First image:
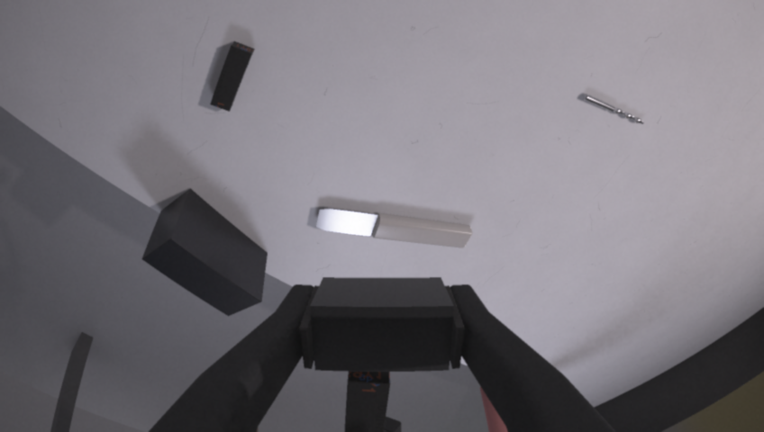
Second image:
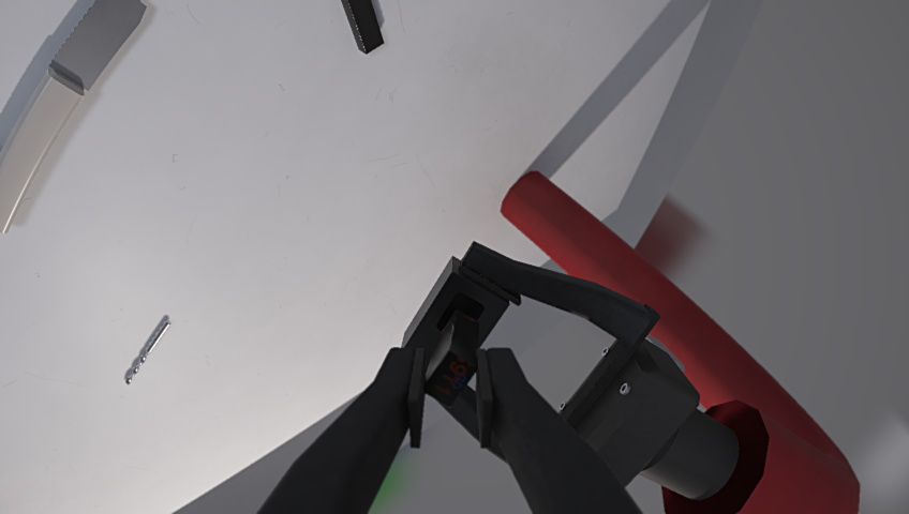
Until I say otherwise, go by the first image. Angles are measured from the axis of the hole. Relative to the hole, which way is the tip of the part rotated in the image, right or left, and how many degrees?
Right, 5 degrees

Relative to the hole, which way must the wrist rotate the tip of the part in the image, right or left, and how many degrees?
Left, 5 degrees

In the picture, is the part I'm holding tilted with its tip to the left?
No

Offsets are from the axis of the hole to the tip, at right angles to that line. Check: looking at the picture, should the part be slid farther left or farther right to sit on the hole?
Farther left

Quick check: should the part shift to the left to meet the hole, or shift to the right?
It should shift to the left.

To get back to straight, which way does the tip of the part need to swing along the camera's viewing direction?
Away from the camera
